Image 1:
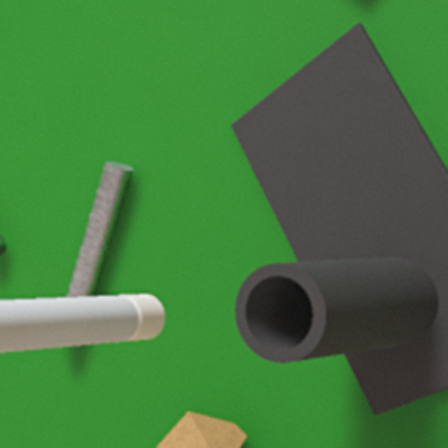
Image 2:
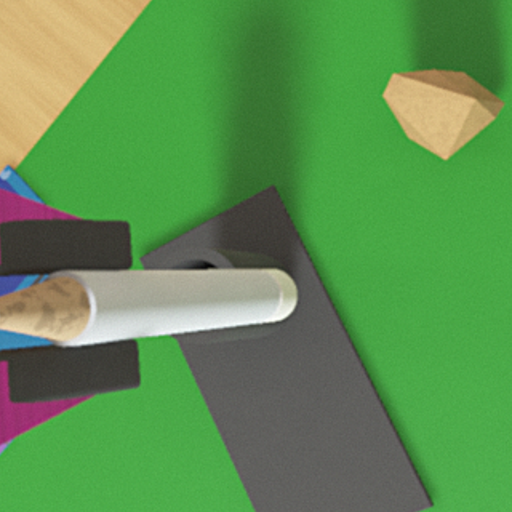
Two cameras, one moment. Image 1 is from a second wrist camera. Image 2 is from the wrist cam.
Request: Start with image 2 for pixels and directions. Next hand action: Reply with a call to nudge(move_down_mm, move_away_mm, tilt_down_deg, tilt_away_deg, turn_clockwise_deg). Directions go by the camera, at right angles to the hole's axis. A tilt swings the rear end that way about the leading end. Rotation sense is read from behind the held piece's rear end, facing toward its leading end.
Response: nudge(0.1, 20.7, -1, -5, 0)
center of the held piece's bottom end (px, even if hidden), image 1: [149, 316]
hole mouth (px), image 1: [278, 313]
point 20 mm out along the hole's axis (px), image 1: [212, 319]
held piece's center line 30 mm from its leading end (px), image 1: [50, 323]
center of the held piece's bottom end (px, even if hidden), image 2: [274, 294]
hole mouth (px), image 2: [194, 295]
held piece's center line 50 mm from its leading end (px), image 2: [149, 303]
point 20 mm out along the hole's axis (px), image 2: [157, 295]
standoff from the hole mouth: 14.1 mm
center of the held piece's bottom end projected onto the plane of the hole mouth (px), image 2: [294, 294]
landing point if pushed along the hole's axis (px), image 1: [193, 312]

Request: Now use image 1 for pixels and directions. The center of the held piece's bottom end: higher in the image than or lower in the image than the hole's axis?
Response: higher
